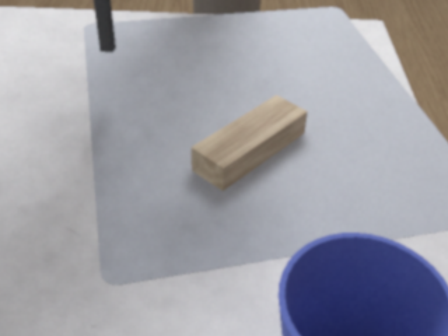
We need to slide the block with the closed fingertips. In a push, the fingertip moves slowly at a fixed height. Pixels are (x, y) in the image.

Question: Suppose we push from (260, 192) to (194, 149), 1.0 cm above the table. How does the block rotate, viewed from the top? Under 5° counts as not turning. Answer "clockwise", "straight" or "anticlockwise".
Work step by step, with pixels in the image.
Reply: In the image, it goes mostly left.
The center of mass is at (251, 139).
The push's line passes below the center of mass.
Pushing left, below the center of mass, turns it clockwise.
Answer: clockwise
